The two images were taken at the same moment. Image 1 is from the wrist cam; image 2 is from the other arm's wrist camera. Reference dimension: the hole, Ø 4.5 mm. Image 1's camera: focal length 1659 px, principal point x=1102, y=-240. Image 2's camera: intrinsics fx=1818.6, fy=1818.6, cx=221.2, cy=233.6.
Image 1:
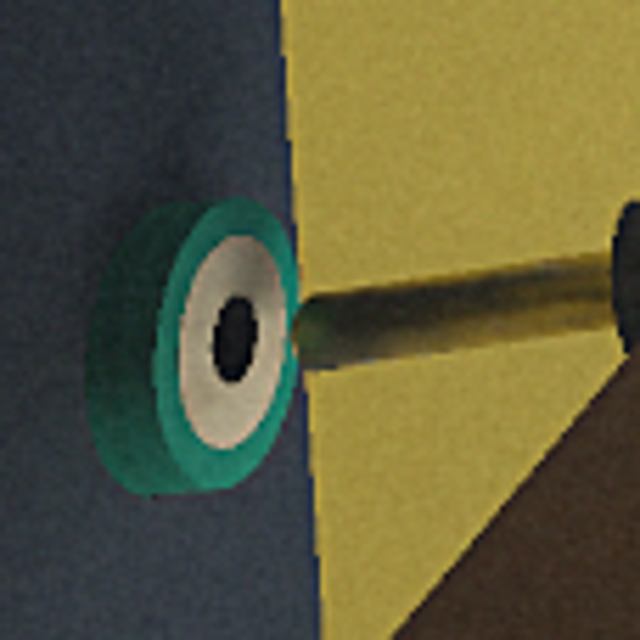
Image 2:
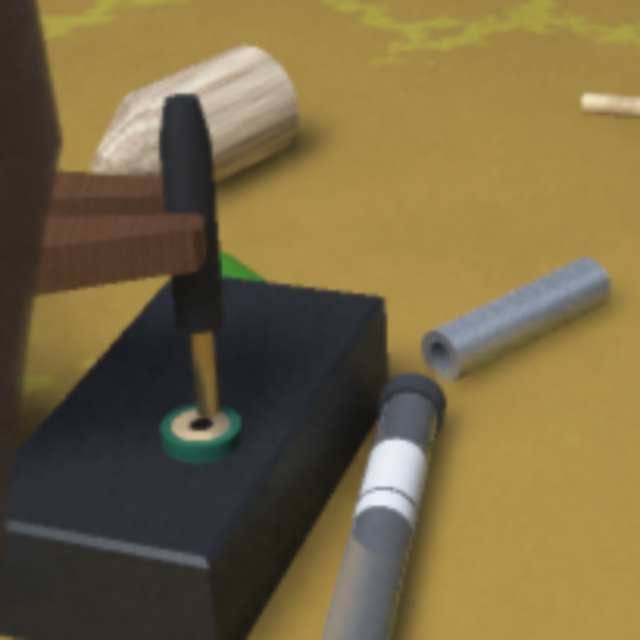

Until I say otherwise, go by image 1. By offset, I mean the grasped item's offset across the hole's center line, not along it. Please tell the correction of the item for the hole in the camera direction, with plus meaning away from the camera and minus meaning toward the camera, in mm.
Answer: -1.9 mm
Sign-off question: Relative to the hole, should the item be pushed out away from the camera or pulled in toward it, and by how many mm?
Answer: In toward the camera, 1.9 mm
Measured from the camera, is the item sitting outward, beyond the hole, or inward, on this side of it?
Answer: Outward
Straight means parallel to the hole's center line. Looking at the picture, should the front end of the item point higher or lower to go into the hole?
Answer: higher
